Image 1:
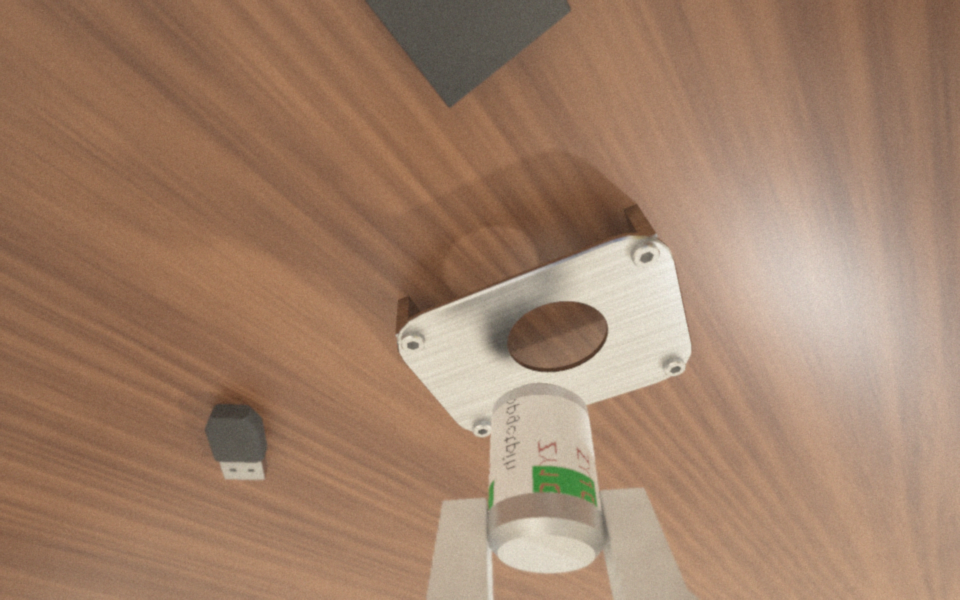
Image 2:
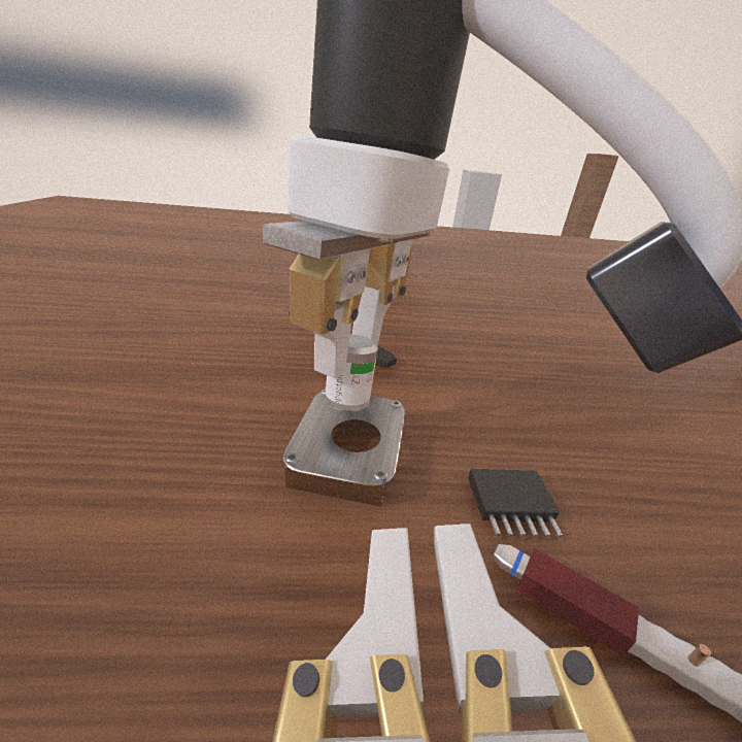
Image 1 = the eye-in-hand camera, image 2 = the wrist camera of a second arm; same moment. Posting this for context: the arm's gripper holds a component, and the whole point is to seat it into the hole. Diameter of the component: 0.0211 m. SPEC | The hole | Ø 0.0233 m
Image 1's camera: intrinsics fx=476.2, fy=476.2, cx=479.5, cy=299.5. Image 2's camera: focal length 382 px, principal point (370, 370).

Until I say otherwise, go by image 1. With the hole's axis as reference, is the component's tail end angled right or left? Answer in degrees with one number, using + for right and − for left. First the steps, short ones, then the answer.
Leading end at (539, 406)
30 mm back along its center line: (545, 546)
If it were straight, that would be at (567, 545)
The difference has a component of 22.0 px left
At about 5.62 px/mm, that's 22.0 / 5.62 = 3.9 mm
Its tail end leans asin(3.9 / 30) = 7° that way, so its leading end points right
Answer: -7
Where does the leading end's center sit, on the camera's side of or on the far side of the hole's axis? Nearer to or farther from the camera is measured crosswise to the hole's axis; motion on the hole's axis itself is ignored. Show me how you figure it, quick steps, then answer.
Image 1: leading end at (539, 406), hole at (557, 339)
Image 2: leading end at (346, 403), hole at (356, 435)
Let g be the gap along the axis, d the offset away from image 1's camera, and s the offset to the right in image 1
s ≈ -7.6 mm
In image 1 it looks 13.4 mm out along the axis: 0.74 g + 0.67 d + 0.03 s = 13.4
In image 2 it looks -5.7 mm across the axis (right is positive): -0.95 d - 0.32 s = -5.7
Solving: g = 10.7 mm, d = 8.6 mm
Answer: Far side
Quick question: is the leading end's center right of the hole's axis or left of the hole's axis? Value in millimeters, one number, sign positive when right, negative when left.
-7.6
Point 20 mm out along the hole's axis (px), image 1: (578, 412)
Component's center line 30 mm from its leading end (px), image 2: (354, 343)
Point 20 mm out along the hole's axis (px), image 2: (359, 399)
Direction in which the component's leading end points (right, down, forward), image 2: [-0.14, 0.91, 0.40]
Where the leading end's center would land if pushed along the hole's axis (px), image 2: (345, 420)
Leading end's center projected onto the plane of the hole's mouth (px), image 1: (531, 370)
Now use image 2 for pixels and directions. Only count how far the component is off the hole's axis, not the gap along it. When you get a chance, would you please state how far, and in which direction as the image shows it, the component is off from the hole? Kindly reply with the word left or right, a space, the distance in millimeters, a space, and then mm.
left 5.5 mm
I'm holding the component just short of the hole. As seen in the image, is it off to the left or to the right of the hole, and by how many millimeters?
To the left, 5.5 mm
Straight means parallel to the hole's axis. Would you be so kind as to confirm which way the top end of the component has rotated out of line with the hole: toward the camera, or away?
Away
